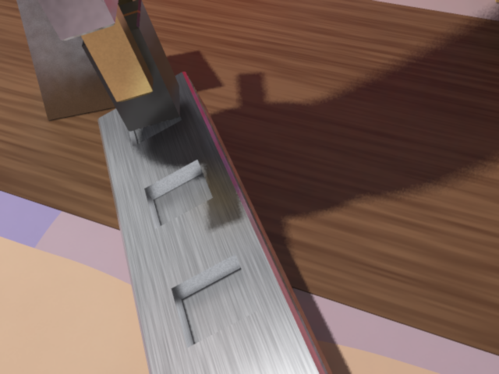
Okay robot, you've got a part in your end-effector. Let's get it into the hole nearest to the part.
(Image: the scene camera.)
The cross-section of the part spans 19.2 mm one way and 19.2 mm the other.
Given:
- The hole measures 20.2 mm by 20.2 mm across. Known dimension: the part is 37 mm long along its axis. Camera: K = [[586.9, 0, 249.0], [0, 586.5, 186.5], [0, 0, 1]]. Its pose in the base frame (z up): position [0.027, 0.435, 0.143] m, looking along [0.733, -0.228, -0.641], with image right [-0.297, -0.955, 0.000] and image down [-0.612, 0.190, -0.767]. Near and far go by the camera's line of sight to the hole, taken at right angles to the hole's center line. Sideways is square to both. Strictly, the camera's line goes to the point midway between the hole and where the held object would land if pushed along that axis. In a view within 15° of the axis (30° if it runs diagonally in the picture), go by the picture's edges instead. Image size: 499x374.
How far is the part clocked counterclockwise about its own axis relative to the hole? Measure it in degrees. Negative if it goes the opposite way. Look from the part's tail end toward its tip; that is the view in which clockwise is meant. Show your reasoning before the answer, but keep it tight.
Across its tip, its midline runs from x=132, y=116 to x=178, y=102
Matched to the hole, that would run from x=132, y=119 to x=177, y=99
So it's rolled about 12° clockwise
Final answer: -12

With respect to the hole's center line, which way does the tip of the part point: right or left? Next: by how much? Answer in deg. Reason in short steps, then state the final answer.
Tip at x=155, y=109
10 mm back along its center line: x=144, y=87
If it were straight, that would be at x=141, y=89
The difference has a component of 3.2 px right
At about 2.83 px/mm, that's 3.2 / 2.83 = 1.1 mm
Its tail end leans asin(1.1 / 10) = 6° that way, so its tip points left
Final answer: left, 6°

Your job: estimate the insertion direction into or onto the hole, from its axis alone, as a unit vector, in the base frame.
[0.00, -0.39, -0.92]

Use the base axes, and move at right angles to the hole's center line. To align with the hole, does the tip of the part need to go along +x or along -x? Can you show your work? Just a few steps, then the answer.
Move right ≈ -2.9 mm, along [0.14, -0.91, 0.39]
Move farther from the camera ≈ 2.8 mm, along [0.99, 0.13, -0.06]
x: -2.9 × 0.14 + 2.8 × 0.99 = 2.4 mm
Final answer: +x

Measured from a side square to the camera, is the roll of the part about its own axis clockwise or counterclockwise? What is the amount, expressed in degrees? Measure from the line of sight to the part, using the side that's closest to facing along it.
clockwise, 16°

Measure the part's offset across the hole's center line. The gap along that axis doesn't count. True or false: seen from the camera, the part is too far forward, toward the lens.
True

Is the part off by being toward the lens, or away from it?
Toward the lens, 2.8 mm.

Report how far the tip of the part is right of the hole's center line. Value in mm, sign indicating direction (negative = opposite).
2.9

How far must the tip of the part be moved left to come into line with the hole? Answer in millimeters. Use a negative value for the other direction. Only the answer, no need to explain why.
2.9

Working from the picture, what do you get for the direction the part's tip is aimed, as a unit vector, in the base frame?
[0.01, -0.28, -0.96]
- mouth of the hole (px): x=152, y=118
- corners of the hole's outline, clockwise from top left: x=125, y=117, x=170, y=92, x=181, y=120, x=132, y=146
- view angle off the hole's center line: 58°
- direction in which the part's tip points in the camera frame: [0.27, 0.68, 0.69]
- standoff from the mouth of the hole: 4.4 mm
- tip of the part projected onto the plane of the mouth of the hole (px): x=161, y=117
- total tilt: 7°
